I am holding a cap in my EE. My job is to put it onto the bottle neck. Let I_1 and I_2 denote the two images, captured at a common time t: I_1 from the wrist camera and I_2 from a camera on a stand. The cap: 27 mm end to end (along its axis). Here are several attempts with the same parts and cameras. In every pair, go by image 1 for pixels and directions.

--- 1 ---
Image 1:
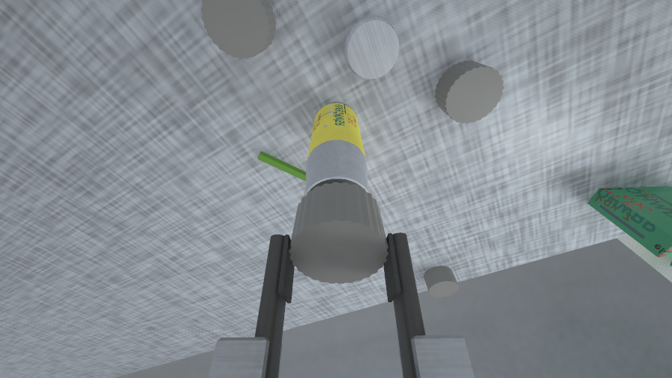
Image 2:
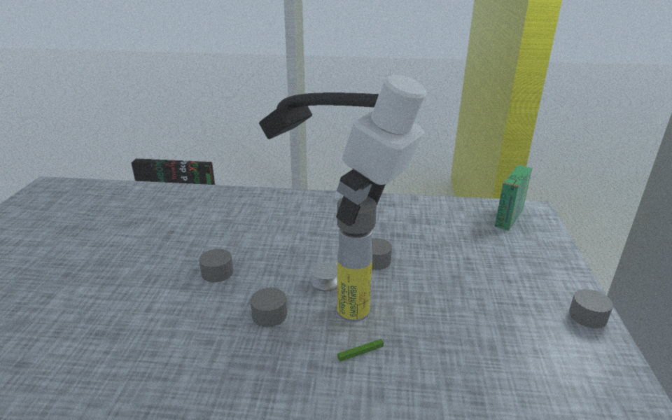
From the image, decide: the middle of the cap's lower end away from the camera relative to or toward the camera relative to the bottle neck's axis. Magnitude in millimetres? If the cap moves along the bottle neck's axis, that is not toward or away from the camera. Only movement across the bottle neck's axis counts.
away, 0.5 mm

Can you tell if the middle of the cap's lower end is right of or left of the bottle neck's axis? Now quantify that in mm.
right, 0.4 mm

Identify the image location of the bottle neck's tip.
(337, 205)

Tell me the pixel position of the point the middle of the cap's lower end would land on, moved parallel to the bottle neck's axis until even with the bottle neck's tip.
(337, 206)

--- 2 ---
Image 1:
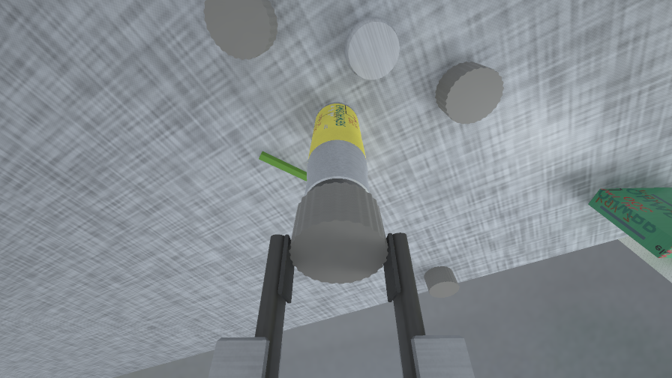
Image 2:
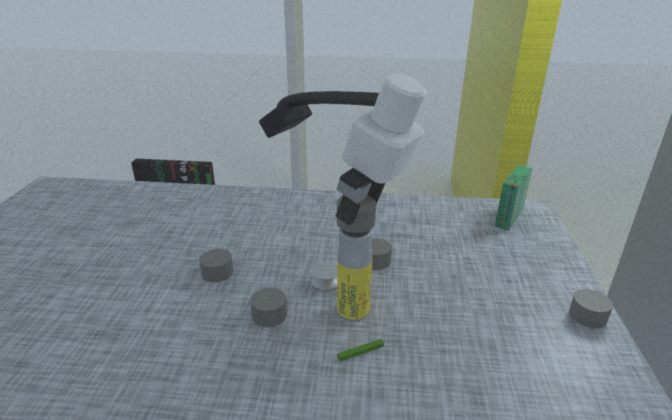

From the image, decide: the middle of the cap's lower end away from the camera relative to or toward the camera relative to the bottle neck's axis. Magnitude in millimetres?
toward, 0.1 mm

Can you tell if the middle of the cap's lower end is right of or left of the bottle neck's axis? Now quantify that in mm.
right, 0.3 mm

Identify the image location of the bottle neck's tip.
(337, 205)

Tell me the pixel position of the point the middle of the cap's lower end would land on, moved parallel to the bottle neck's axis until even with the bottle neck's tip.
(338, 205)

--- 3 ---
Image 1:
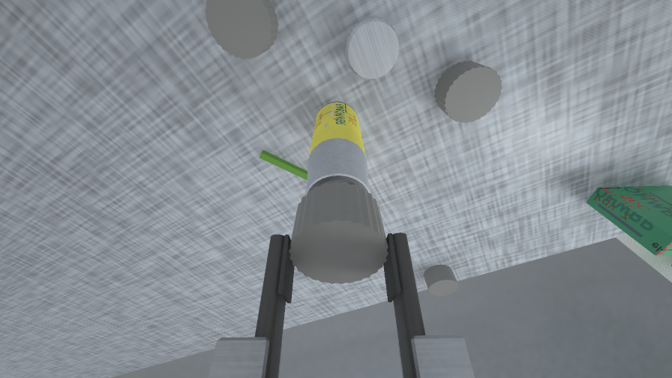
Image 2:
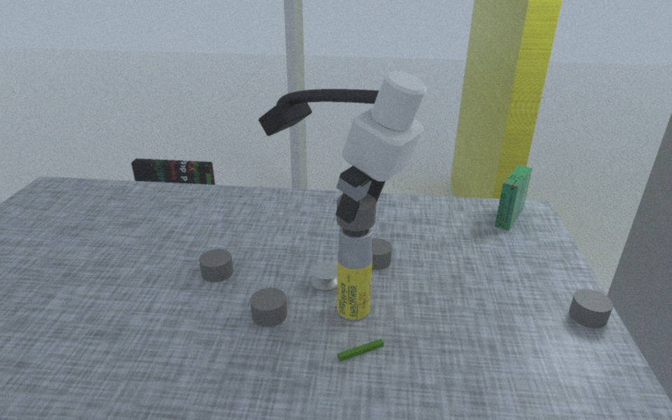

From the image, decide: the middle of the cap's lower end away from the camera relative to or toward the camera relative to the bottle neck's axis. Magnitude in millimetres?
0.0 mm

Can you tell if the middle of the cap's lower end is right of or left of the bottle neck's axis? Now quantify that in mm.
0.0 mm

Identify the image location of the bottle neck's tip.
(337, 202)

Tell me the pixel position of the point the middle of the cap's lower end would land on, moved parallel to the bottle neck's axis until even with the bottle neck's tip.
(337, 202)

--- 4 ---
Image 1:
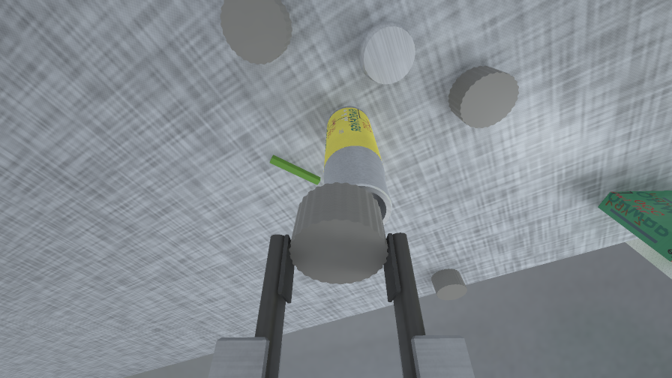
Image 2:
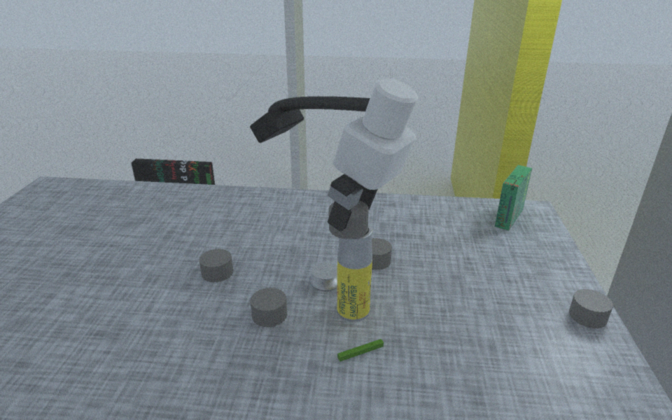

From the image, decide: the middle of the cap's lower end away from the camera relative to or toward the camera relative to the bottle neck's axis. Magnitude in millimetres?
toward, 3.6 mm

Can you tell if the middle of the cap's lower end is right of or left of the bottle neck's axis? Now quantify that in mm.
left, 10.9 mm

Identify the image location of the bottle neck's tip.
(358, 212)

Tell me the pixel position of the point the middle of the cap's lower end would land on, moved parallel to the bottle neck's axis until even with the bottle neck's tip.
(338, 209)

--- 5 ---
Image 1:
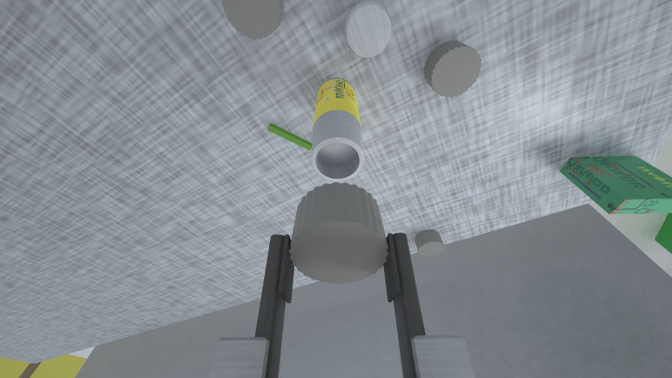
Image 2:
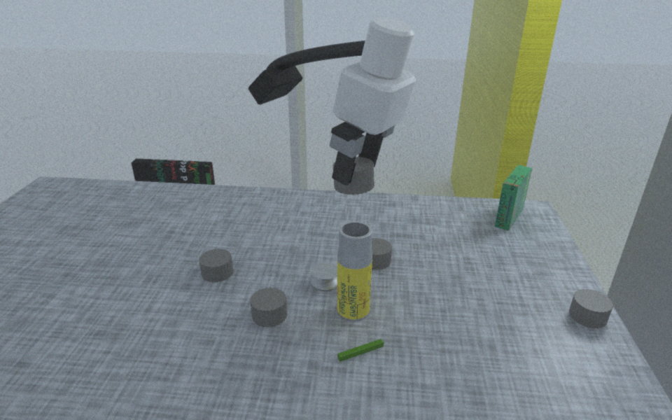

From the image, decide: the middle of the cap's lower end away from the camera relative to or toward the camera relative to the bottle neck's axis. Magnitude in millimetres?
toward, 3.2 mm

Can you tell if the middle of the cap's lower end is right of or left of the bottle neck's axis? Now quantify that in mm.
left, 0.2 mm

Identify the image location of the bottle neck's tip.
(337, 161)

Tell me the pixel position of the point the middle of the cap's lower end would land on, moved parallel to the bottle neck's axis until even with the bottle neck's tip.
(337, 158)
